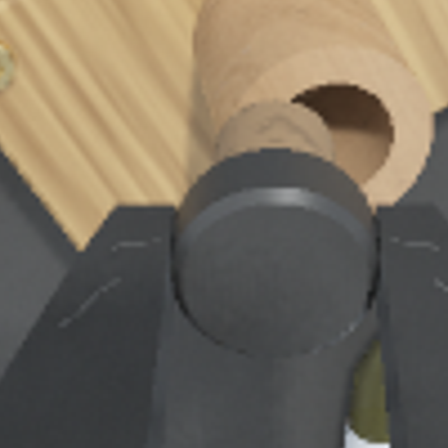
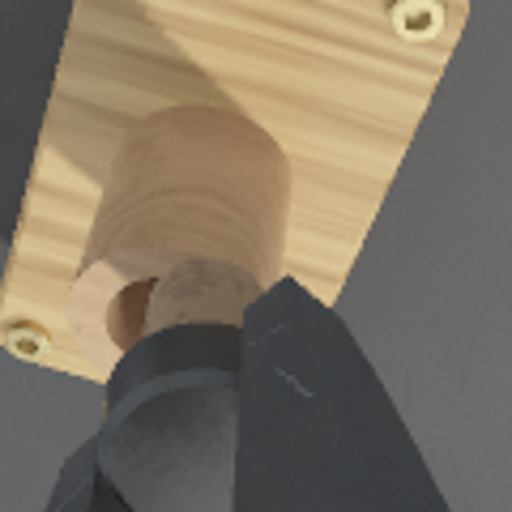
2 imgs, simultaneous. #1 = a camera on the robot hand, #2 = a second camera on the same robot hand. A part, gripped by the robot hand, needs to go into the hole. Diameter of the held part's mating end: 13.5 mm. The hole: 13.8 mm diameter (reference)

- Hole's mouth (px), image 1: [329, 142]
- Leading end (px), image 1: [274, 151]
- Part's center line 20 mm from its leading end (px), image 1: [275, 262]
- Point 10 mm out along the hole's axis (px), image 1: [351, 191]
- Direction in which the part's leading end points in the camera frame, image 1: [0.00, -0.55, 0.84]
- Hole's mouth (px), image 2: [169, 326]
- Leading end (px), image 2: [207, 307]
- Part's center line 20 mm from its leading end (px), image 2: [204, 438]
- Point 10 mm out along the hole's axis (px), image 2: [153, 396]
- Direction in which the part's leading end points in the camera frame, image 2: [0.01, -0.47, 0.88]
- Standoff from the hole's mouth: 1.2 mm
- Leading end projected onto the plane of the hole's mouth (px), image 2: [209, 299]
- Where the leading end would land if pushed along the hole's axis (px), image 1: [272, 146]

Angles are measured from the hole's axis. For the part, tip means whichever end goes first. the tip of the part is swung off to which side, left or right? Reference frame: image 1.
right

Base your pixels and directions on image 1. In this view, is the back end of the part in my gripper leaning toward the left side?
Yes

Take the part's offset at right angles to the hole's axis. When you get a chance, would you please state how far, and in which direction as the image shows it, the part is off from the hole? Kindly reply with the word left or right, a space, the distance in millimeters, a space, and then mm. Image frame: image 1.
left 5.7 mm

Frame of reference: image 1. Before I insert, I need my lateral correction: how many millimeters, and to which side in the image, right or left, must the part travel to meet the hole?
5.7 mm, right

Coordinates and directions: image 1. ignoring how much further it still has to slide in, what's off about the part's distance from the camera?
it's too close

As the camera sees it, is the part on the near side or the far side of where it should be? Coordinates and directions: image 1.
the near side
